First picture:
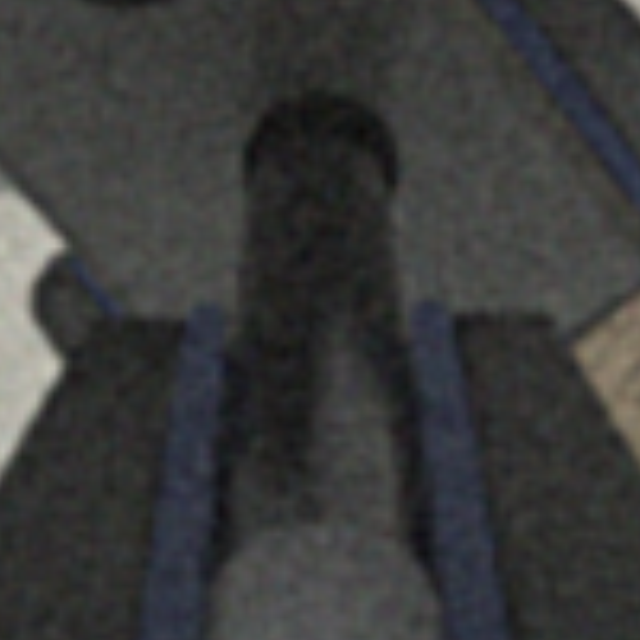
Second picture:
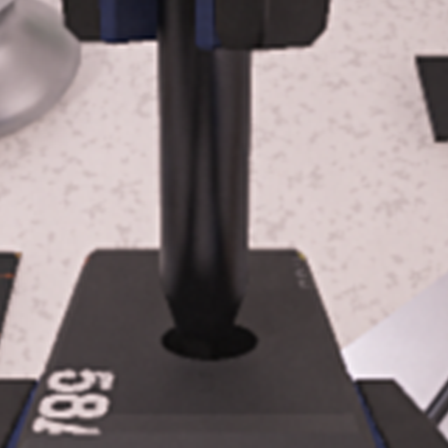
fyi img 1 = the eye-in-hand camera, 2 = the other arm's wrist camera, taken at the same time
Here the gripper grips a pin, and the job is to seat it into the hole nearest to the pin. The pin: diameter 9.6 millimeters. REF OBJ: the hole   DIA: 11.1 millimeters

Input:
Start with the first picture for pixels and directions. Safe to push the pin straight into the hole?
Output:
No. Move the pin 0.6 mm towards the camera. Then guide it straight in.
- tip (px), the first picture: (317, 180)
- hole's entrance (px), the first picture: (321, 166)
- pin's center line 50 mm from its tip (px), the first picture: (321, 523)
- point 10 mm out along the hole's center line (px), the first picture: (322, 212)
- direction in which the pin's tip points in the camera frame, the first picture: [-0.01, -0.40, 0.91]
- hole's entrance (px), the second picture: (209, 339)
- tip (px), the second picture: (204, 329)
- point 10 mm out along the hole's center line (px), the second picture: (210, 255)
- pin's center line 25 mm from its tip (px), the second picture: (204, 105)
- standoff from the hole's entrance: 1.3 mm
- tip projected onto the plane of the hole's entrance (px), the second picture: (204, 340)
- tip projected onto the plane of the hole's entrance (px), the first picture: (316, 174)
